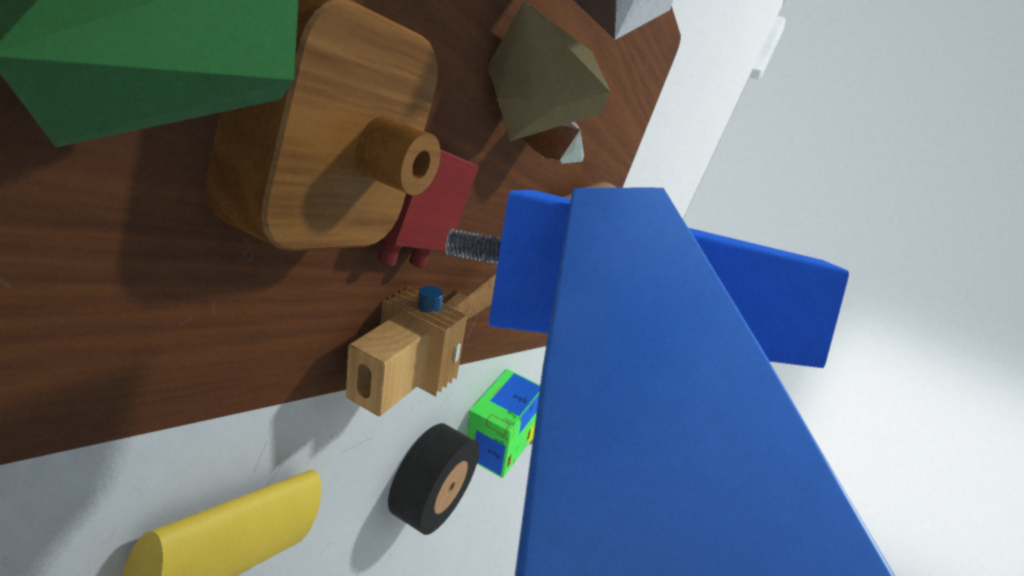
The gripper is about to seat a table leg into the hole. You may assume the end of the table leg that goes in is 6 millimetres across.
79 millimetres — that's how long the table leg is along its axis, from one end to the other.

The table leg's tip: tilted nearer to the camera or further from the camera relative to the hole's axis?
nearer
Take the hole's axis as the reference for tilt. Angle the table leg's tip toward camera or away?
away
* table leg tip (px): [449, 241]
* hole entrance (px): [421, 164]
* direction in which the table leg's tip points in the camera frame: [-0.97, -0.19, 0.17]
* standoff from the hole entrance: 13.6 mm
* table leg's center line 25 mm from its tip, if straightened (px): [547, 284]
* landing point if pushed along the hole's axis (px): [401, 220]
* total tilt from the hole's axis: 16°
